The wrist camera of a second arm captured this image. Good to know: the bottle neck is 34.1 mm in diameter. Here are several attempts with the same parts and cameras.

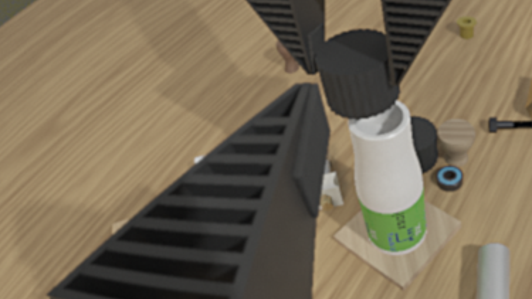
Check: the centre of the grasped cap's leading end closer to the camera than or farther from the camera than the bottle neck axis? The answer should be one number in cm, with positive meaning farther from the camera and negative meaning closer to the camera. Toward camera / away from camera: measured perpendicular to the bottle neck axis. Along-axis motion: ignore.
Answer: 0.2
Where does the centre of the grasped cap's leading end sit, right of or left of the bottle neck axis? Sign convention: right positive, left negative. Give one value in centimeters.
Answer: -0.6
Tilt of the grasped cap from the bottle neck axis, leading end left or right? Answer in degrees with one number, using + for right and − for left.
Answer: 1.3
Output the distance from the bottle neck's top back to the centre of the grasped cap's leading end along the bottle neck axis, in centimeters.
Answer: 1.6 cm

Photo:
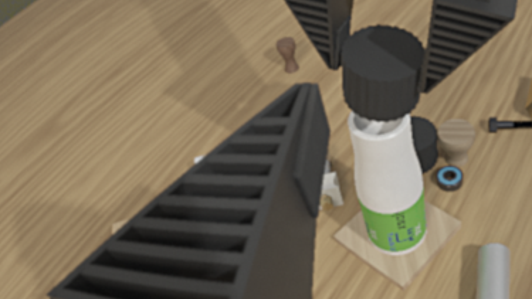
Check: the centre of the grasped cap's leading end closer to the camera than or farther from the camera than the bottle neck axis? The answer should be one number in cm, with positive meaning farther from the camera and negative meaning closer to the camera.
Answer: -0.5
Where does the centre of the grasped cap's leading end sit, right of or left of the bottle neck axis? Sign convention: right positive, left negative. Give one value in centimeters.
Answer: 0.4
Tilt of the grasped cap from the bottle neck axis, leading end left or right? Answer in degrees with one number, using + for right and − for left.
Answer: -7.4
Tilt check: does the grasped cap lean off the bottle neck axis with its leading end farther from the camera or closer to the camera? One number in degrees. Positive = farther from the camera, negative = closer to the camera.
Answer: 8.0
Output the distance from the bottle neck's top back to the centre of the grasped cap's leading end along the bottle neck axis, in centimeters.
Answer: 2.2 cm

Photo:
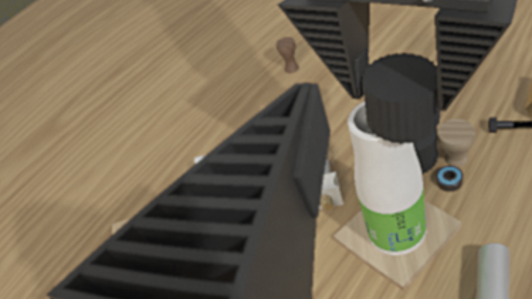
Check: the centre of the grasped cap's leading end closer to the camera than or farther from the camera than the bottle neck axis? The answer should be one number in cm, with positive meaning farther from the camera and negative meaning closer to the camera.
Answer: -0.5
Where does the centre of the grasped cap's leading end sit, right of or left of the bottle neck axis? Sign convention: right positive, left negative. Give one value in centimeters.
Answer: 1.3
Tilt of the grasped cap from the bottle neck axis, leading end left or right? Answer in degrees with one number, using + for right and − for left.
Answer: -3.1
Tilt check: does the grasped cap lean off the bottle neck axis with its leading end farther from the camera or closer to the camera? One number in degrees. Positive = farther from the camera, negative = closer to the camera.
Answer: 1.3
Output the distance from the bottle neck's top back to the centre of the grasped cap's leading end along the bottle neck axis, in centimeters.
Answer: 0.2 cm

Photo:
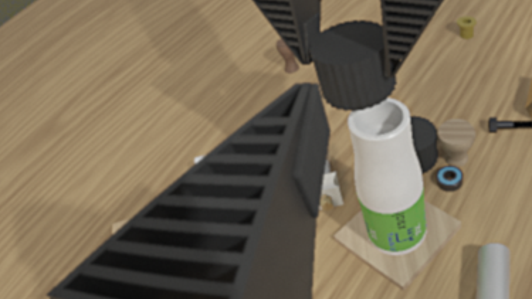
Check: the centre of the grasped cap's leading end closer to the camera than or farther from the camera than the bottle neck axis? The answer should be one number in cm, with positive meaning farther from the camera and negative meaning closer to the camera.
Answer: 0.3
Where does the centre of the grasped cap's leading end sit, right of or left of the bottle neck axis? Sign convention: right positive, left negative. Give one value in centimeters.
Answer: -0.7
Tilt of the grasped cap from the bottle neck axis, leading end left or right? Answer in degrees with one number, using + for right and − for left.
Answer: 2.3
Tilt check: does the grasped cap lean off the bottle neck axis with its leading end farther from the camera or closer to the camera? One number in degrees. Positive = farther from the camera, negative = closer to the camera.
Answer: -1.1
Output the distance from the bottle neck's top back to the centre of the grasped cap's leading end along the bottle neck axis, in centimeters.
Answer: 2.1 cm

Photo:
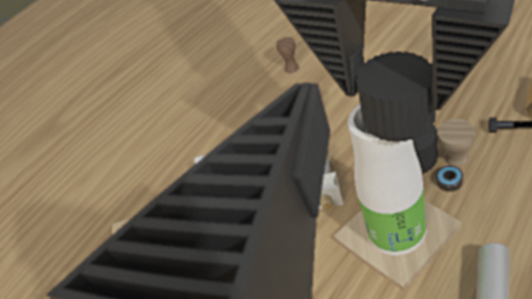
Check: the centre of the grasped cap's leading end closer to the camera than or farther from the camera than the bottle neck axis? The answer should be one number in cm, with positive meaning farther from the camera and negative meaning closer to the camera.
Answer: -0.4
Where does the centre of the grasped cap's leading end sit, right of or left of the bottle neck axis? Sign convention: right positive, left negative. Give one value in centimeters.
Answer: 1.1
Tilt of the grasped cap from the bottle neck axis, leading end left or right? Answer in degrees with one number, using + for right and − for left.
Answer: -1.6
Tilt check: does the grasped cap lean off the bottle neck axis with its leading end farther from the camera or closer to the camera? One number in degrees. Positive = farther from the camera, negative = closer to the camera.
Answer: 0.6
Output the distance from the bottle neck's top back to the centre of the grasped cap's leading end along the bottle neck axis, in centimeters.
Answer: 0.3 cm

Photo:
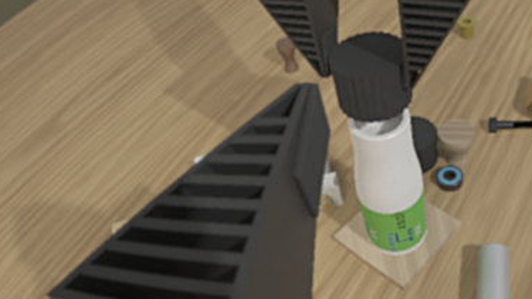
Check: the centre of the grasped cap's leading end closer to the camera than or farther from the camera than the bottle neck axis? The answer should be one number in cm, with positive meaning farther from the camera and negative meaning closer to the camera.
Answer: 0.0
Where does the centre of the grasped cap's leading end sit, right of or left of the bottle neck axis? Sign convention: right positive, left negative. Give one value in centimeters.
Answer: 0.0
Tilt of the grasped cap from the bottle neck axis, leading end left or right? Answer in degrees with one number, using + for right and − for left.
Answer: 0.0
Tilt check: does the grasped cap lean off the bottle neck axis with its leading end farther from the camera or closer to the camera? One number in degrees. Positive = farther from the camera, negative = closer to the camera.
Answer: 0.0
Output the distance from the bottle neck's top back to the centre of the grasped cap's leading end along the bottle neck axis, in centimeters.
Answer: 1.5 cm
